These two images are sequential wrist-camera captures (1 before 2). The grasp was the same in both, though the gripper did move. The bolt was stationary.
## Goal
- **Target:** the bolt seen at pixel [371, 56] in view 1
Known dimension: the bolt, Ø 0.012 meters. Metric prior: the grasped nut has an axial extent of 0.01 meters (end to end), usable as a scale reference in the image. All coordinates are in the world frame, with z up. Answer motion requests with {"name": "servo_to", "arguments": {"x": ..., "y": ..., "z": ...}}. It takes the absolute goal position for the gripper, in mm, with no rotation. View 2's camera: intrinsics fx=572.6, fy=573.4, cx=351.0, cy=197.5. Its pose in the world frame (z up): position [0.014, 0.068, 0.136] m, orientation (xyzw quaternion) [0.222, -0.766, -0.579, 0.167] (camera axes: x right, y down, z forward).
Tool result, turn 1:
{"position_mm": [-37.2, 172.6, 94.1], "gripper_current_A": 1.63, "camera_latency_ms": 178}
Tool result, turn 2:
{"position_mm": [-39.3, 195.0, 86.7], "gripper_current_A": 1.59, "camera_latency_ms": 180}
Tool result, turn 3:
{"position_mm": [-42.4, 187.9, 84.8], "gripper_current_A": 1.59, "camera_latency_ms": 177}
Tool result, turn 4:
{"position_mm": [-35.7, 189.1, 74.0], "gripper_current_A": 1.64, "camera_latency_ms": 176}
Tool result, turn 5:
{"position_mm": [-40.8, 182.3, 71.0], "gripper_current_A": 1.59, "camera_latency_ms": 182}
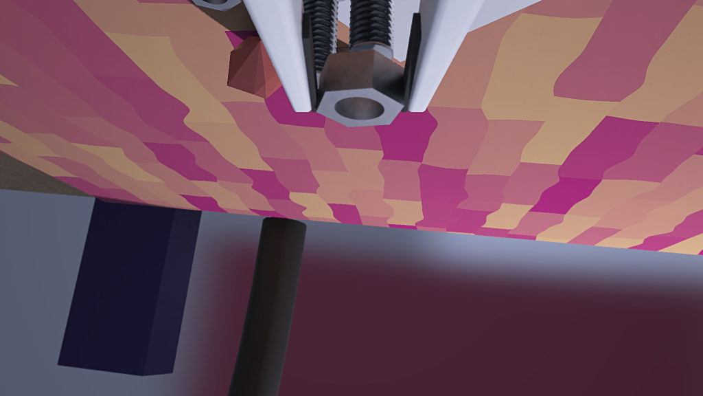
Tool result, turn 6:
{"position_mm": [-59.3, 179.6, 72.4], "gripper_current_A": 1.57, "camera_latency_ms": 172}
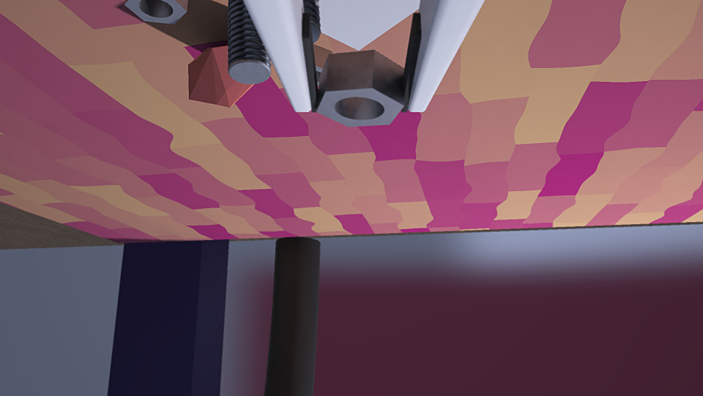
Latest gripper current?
1.57 A
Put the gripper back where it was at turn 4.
{"name": "servo_to", "arguments": {"x": -35.7, "y": 189.1, "z": 74.0}}
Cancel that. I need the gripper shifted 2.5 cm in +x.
{"name": "servo_to", "arguments": {"x": -34.3, "y": 179.6, "z": 72.4}}
